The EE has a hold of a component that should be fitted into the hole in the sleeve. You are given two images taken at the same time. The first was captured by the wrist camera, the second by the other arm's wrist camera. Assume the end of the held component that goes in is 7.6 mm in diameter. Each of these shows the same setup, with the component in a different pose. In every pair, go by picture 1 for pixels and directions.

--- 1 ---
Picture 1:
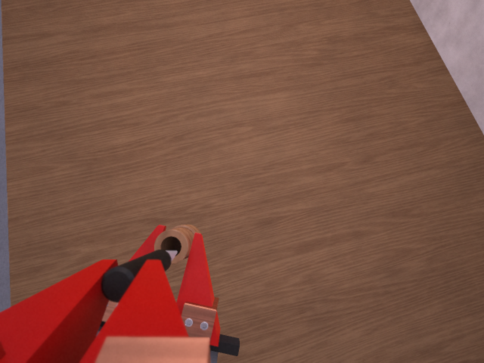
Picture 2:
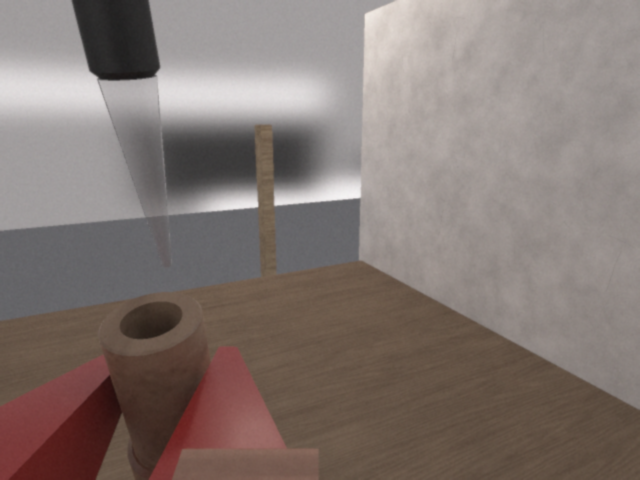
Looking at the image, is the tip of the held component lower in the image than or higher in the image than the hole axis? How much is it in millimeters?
lower, 1 mm
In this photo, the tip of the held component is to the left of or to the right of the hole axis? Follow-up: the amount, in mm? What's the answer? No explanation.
right, 5 mm

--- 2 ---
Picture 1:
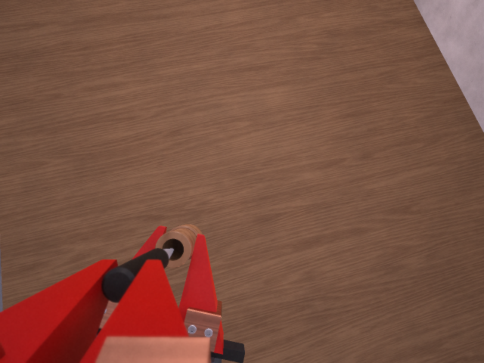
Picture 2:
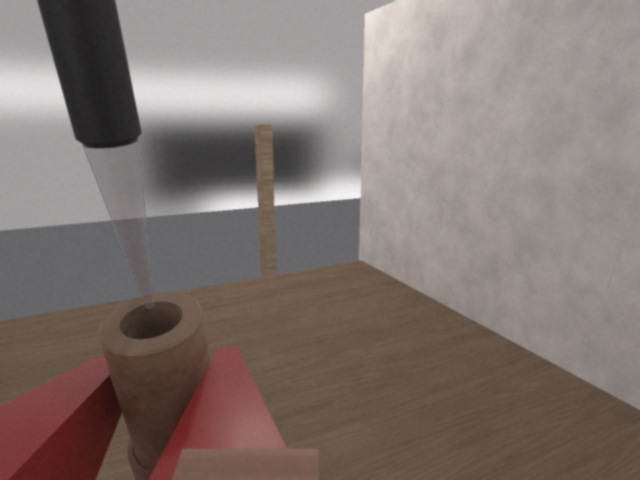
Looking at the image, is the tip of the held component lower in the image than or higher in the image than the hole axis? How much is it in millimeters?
0 mm
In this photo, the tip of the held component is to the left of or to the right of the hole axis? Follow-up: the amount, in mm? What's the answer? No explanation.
0 mm

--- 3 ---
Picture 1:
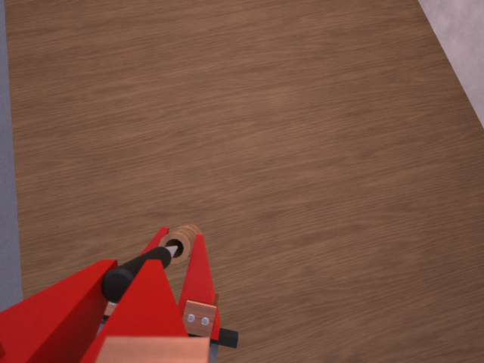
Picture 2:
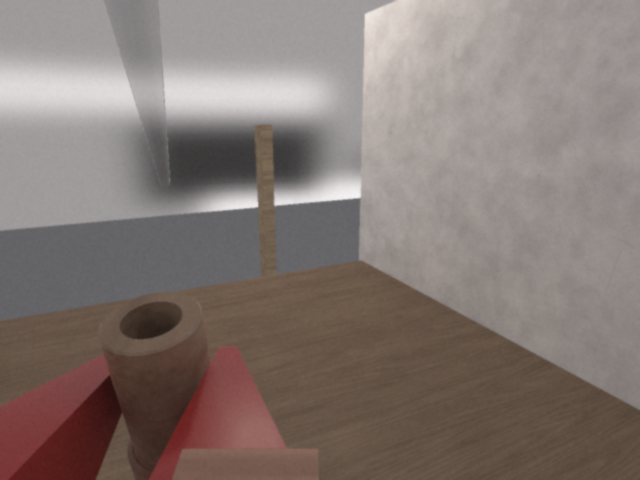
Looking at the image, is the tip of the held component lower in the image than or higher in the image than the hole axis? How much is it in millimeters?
higher, 4 mm
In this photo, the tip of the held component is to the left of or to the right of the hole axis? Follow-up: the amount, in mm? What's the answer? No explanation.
right, 6 mm
